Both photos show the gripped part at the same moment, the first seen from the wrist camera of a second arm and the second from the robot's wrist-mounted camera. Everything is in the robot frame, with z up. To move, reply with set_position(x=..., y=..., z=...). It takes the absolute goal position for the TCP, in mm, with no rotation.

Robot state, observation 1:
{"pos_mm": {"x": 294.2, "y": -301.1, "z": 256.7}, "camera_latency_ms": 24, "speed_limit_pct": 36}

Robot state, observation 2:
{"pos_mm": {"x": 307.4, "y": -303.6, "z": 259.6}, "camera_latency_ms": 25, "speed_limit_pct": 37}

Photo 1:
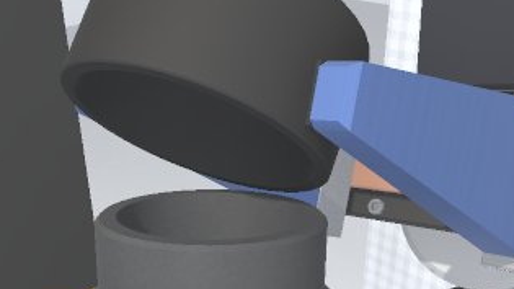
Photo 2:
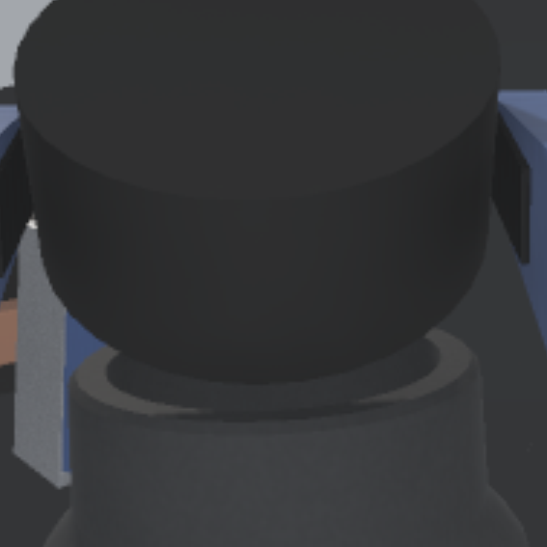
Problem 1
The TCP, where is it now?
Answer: {"x": 307.4, "y": -303.6, "z": 259.6}
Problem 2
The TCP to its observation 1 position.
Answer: set_position(x=294.2, y=-301.1, z=256.7)
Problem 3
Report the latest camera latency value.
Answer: 25 ms
